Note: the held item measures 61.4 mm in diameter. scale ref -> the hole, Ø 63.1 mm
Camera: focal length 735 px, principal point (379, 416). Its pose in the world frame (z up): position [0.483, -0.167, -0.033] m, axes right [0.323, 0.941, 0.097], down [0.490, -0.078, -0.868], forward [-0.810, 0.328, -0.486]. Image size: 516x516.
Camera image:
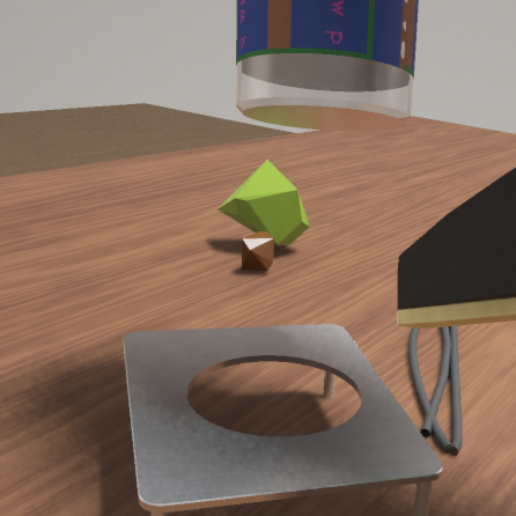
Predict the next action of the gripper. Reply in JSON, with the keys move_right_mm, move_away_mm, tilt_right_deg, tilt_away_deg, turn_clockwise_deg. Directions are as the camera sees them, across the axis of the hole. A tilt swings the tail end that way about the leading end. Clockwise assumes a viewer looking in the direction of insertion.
{"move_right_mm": -12.9, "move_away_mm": -38.8, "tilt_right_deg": 1, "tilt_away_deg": -15, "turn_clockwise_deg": 0}
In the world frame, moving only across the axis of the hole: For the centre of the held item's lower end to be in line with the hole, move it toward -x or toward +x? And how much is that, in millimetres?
34 mm +x
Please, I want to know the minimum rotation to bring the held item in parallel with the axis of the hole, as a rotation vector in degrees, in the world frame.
[3, 15, 0]
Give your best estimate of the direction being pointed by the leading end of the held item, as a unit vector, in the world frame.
[0.26, -0.05, -0.96]
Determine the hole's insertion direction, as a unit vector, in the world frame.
[0.00, 0.00, -1.00]
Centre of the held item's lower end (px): (324, 119)
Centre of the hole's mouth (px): (275, 392)
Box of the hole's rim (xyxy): [186, 355, 361, 436]
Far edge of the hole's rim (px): (279, 355)
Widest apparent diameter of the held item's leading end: 163 px
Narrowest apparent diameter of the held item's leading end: 24 px
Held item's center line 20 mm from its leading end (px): (326, 58)
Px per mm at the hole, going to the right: 2.8
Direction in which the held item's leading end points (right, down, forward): [-0.05, 0.97, 0.24]
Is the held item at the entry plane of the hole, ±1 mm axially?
No
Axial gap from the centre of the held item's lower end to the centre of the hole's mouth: 89 mm
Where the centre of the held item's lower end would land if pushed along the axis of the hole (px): (311, 349)
